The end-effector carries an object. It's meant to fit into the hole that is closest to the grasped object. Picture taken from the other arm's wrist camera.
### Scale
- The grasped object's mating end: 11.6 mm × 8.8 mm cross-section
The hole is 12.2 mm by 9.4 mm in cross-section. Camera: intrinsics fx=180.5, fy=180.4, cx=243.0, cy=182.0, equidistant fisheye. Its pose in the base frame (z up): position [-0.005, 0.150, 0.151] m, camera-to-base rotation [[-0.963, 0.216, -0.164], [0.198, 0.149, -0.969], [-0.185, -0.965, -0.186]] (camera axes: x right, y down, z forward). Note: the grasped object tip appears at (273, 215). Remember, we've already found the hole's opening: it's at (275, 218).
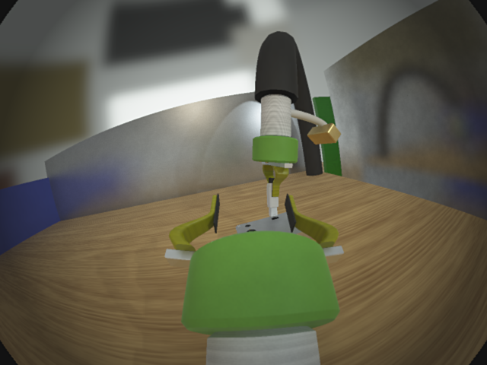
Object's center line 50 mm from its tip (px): (272, 185)
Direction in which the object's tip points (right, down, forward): [0.05, 1.00, 0.01]
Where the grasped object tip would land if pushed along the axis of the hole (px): (273, 218)
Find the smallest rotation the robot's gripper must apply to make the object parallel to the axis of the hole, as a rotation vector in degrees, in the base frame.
[-8, 10, 0]
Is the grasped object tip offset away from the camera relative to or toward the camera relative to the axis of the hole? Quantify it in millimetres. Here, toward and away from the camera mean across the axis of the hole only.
Unclear from this view: somewhere between 2.0 mm toward and 15.0 mm away. I'd look again from closer, or from another side.
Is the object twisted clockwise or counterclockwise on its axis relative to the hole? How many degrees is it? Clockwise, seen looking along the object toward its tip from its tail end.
Hard to tell from this view: probably between 40 deg clockwise and 26 deg counterclockwise. I'd look again from closer, or from another side.
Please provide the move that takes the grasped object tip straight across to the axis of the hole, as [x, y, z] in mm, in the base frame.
[-1.9, 2.3, 0.0]
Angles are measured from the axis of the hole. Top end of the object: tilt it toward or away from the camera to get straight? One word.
toward
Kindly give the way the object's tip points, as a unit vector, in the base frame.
[0.16, 0.14, -0.98]
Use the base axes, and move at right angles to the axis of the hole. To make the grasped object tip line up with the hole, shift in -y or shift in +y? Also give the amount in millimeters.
Unclear from this view: probably between 4.0 mm -y and 11.0 mm +y. I'd look again from closer, or from another side.
